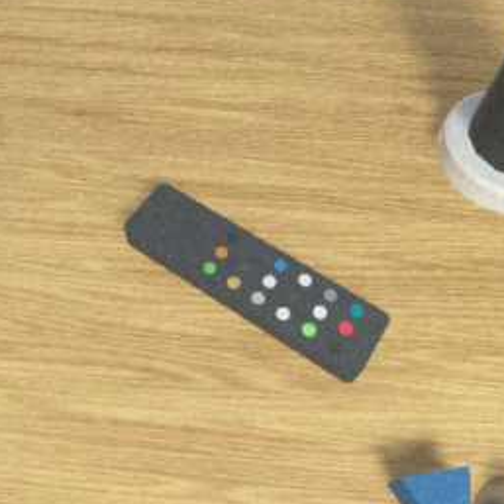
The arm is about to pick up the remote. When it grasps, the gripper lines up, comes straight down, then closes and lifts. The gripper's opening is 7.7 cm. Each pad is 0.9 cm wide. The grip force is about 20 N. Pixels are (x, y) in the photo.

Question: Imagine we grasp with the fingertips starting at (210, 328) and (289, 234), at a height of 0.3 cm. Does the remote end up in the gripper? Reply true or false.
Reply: true
